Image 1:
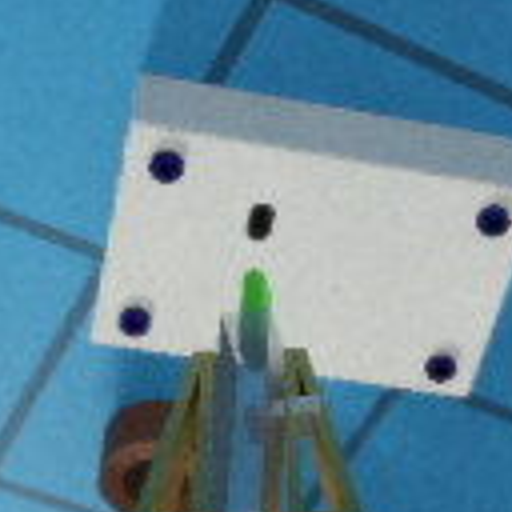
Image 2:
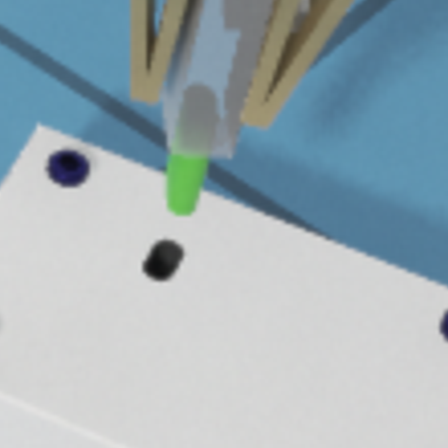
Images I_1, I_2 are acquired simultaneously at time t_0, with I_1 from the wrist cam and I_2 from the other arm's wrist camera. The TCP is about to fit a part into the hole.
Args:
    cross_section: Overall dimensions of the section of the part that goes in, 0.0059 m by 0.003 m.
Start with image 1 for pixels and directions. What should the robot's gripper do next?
Tilt the part's back end 2° right, pivoting on its tip. Roll it 26° clockwise, as seen from its back end. Shift the part 1.6 mm toward the camera. Then slide it straight in.

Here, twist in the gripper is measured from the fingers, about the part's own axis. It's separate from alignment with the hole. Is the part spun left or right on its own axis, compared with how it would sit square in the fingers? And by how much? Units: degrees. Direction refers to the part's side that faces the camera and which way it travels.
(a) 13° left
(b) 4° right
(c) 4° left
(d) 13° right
a

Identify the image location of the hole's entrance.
(260, 222)

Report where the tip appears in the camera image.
(257, 286)

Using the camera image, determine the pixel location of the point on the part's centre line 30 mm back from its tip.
(245, 463)

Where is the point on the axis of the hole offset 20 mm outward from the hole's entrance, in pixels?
(259, 323)

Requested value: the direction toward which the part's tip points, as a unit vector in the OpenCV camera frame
[0.01, -0.48, 0.88]

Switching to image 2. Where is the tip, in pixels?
(179, 196)

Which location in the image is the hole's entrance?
(163, 260)

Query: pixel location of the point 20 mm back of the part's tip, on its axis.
(216, 44)

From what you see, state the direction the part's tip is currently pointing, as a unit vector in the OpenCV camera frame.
[-0.03, 0.68, 0.73]

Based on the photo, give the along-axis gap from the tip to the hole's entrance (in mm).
11.3 mm

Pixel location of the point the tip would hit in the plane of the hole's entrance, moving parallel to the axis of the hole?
(157, 270)

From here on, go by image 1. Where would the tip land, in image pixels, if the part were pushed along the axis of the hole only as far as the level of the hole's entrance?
(257, 232)

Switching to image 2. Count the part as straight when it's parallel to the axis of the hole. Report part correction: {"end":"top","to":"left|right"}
{"end":"top","to":"right"}

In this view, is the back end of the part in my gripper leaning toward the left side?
Yes

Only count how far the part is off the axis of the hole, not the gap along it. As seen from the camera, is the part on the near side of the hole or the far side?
near

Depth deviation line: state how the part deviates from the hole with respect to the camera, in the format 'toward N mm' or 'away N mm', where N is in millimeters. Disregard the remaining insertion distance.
toward 1.6 mm

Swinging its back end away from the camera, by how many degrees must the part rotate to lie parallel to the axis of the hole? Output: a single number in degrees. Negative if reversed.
-1
